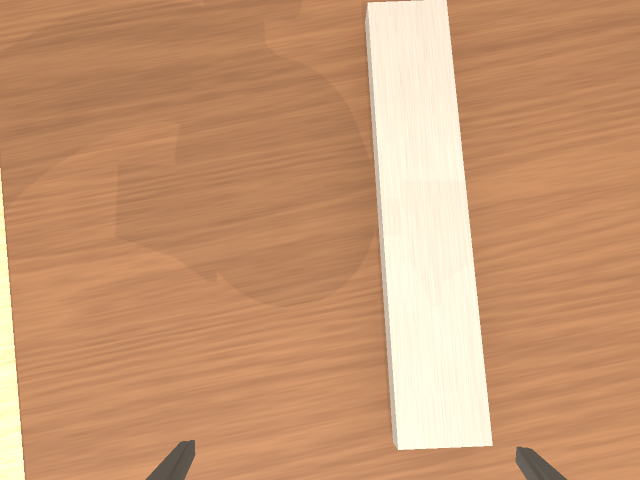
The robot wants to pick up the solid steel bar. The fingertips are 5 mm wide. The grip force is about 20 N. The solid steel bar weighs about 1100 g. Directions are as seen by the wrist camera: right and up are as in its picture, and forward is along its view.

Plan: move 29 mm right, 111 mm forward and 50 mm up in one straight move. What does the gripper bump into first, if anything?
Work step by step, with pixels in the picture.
Path of the gripper's tip: (355, 450) to (396, 262)
Height above the table: 89 mm to -10 mm
After 112 mm, a finger hits the table at (295, 277).
Answer: The table

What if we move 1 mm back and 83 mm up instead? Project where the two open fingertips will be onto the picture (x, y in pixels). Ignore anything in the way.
(194, 166) and (516, 170)

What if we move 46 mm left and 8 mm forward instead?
(52, 436) and (355, 442)

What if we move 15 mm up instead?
(195, 395) and (515, 401)

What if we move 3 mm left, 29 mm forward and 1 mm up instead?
(206, 411) and (475, 416)

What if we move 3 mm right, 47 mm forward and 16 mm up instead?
(233, 355) and (477, 359)

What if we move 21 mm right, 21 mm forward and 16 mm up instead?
(274, 374) and (555, 379)
